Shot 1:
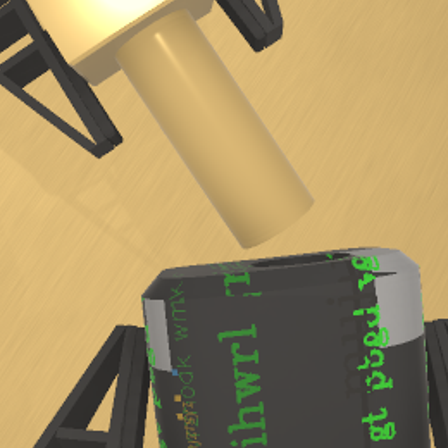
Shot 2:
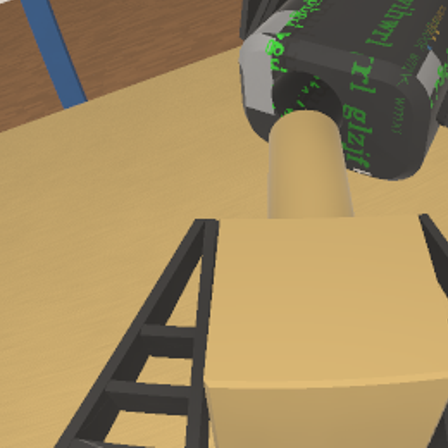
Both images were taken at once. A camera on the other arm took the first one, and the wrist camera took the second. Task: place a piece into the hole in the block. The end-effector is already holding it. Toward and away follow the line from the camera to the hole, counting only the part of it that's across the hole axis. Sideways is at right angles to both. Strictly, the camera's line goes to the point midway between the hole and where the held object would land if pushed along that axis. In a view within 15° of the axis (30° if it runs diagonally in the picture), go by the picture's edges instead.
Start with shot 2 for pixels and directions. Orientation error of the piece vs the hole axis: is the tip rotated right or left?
left
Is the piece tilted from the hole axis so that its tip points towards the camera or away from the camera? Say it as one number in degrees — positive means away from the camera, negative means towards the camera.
21
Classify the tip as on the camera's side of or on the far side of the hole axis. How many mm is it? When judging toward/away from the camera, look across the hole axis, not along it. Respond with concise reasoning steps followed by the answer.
Shot 2: tip at [304, 140], hole at [306, 105]
Shot 1: tip at [278, 223], hole at [300, 260]
Let g be the gap along the axis, d the offset away from shot 2's camera, and s the offset to the right in shot 2
s ≈ 3.5 mm
In shot 2 it looks 5.1 mm out along the axis: 0.71 g + 0.7 d - 0.02 s = 5.1
In shot 1 it looks 5.7 mm out along the axis: 1.0 g + 0.07 d + 0.02 s = 5.7
Solving: g = 5.5 mm, d = 1.8 mm
Final answer: 1.8 mm to the far side
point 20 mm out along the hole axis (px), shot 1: [286, 120]
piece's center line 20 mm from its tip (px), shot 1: [201, 109]
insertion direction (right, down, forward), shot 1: [0.10, 0.98, -0.15]
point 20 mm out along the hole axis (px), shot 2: [250, 175]
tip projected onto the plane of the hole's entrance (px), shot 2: [317, 122]
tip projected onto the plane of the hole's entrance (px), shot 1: [281, 260]
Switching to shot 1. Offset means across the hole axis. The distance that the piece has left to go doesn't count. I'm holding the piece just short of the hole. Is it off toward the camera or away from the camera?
It's off away from the camera.
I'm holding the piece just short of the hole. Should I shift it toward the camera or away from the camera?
I should shift it toward the camera.
